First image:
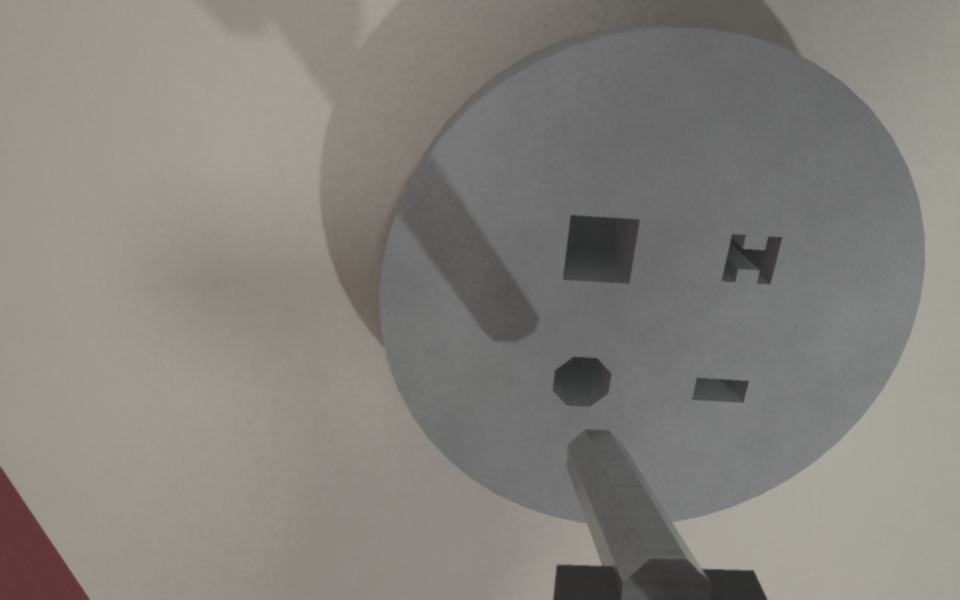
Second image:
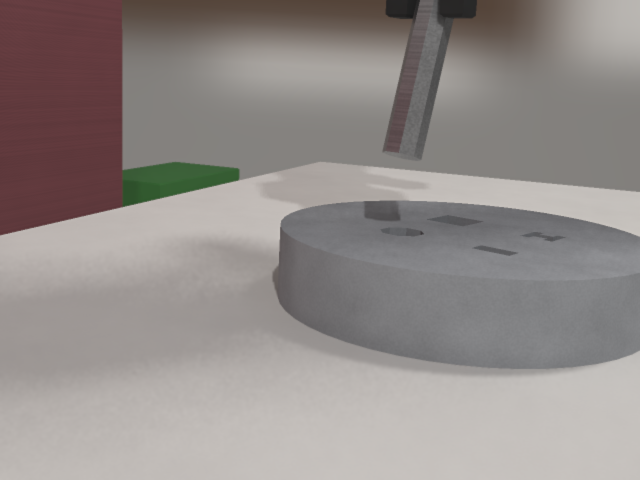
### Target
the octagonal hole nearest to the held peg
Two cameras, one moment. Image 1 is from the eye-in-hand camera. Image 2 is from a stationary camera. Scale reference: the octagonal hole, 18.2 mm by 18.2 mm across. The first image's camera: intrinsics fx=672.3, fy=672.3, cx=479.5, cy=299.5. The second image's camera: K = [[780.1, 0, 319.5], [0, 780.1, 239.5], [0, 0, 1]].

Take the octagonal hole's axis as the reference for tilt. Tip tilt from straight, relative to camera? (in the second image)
13° toward the camera.
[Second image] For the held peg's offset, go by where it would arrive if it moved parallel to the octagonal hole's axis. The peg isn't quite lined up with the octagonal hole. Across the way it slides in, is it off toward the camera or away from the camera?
toward
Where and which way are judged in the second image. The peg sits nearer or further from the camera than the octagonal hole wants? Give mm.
Nearer, 4 mm.
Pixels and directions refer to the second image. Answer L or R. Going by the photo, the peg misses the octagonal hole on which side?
L
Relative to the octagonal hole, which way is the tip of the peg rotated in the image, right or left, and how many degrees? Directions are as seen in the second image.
Left, 9 degrees
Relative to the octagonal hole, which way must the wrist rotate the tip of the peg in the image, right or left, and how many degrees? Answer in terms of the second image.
Right, 9 degrees
